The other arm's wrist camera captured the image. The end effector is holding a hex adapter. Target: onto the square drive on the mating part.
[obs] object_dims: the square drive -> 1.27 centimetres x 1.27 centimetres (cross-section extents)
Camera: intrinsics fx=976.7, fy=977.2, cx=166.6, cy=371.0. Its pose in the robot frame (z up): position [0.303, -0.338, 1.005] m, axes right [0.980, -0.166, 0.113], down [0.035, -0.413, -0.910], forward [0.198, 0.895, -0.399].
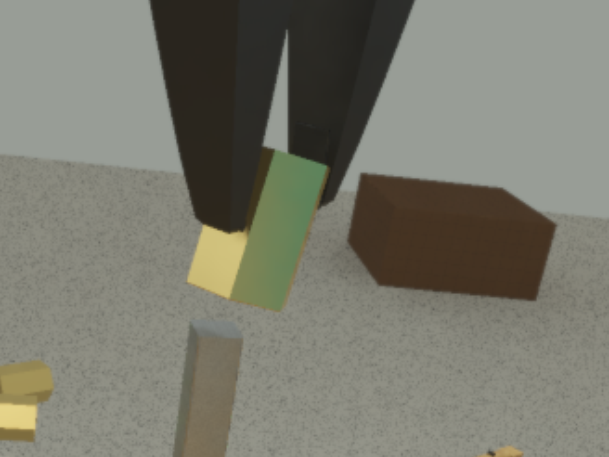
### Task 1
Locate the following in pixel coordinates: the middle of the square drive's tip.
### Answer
x=216, y=328

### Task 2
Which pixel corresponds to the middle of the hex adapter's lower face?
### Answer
x=236, y=295

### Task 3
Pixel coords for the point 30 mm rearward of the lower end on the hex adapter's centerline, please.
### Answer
x=271, y=185

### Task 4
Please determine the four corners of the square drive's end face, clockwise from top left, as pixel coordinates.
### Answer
x=189, y=319, x=233, y=321, x=244, y=338, x=198, y=336

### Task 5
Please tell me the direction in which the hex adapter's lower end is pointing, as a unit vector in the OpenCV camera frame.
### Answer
[-0.28, 0.94, 0.21]

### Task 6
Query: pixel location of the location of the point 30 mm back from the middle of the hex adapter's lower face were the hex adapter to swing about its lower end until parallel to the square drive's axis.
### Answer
x=253, y=183

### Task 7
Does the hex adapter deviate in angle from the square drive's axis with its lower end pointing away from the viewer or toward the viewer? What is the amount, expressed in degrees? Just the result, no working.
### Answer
Toward, 12°

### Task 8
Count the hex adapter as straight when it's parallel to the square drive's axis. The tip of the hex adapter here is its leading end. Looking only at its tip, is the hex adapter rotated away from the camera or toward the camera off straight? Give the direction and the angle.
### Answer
Toward the camera, 12°

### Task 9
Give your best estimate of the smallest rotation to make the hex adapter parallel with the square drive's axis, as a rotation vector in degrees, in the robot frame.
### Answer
[9, -12, 0]

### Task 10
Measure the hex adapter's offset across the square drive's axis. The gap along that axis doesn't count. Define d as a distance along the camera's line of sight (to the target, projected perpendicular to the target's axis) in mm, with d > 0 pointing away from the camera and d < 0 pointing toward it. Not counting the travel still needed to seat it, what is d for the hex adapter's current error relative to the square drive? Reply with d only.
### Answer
-3.2

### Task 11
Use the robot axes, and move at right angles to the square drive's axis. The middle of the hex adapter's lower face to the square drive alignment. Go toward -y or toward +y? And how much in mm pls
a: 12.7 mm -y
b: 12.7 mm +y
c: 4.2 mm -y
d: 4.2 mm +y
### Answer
d

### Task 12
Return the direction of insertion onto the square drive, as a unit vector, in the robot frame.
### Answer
[0.00, 0.00, -1.00]

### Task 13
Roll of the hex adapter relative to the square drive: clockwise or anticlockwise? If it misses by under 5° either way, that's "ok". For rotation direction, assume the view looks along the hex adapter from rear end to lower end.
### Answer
Anticlockwise

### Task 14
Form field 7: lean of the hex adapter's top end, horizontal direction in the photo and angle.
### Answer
Right, 9°

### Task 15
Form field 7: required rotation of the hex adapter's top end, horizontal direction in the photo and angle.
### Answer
Left, 9°

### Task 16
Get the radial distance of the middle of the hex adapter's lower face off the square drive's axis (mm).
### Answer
5.2 mm
